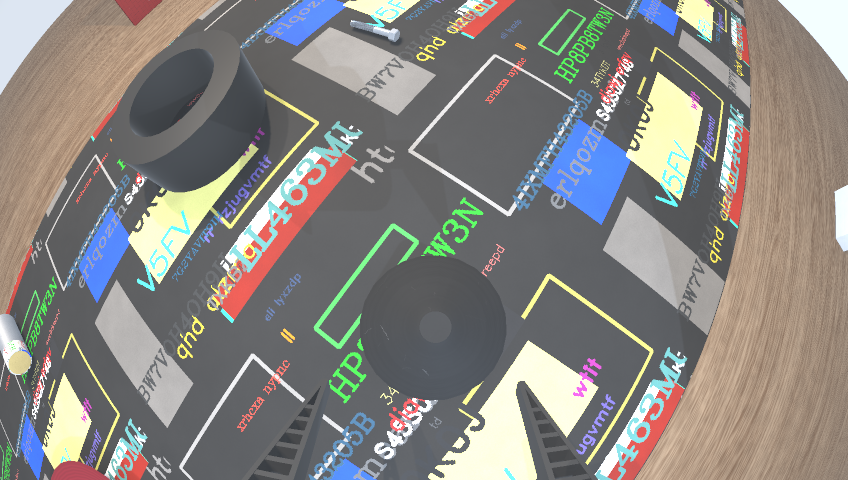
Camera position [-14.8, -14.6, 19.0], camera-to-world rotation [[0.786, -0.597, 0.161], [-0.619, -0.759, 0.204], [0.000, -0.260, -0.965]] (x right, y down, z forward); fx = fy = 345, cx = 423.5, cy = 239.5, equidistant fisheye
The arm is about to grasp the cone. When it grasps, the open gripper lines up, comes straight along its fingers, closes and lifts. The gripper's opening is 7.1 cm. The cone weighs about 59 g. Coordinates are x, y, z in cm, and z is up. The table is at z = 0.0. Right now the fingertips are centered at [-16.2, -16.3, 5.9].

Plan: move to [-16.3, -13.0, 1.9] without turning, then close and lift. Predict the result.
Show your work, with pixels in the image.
Open fingertips: [310, 320] and [452, 325]
Their height above the table: 1.9 cm
Way in: a finger hits the cone at [453, 343].
Answer: A finger hits the cone on the way in.
